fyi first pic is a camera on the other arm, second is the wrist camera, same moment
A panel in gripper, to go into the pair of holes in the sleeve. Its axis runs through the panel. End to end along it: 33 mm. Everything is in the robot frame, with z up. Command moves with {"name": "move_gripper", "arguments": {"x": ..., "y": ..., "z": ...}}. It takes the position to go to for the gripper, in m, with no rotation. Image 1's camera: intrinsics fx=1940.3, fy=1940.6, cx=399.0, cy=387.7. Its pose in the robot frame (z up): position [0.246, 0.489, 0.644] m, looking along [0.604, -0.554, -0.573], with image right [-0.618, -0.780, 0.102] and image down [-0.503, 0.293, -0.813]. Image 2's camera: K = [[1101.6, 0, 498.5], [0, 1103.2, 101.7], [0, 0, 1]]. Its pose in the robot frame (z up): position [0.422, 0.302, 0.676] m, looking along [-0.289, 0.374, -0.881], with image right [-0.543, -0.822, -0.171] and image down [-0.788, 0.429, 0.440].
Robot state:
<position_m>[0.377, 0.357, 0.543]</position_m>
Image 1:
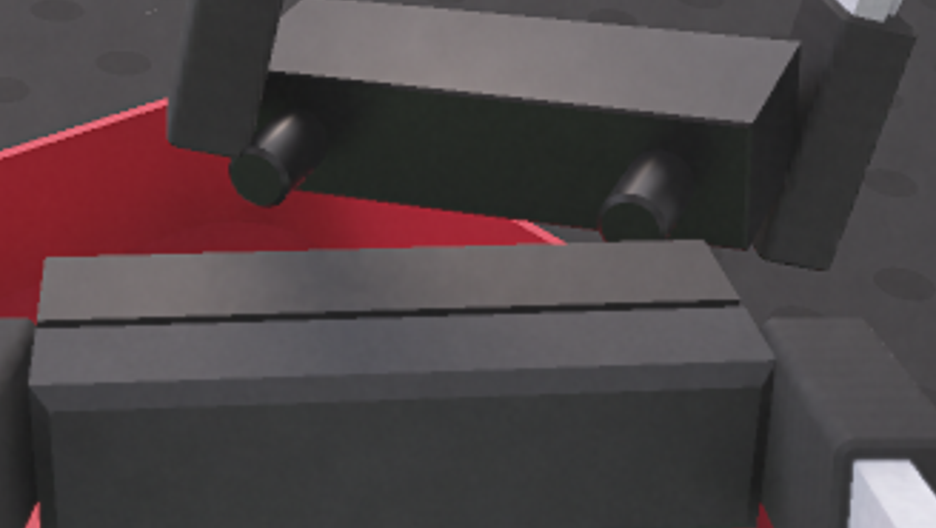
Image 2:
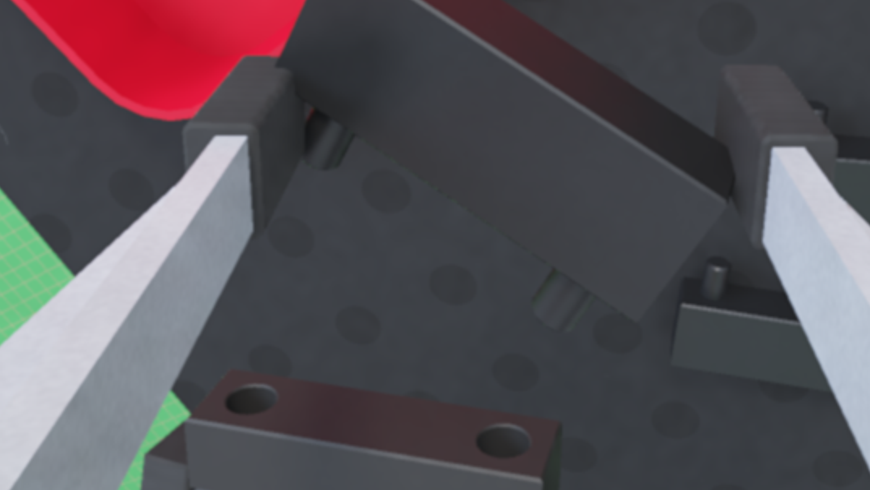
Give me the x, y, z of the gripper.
[0.377, 0.357, 0.543]
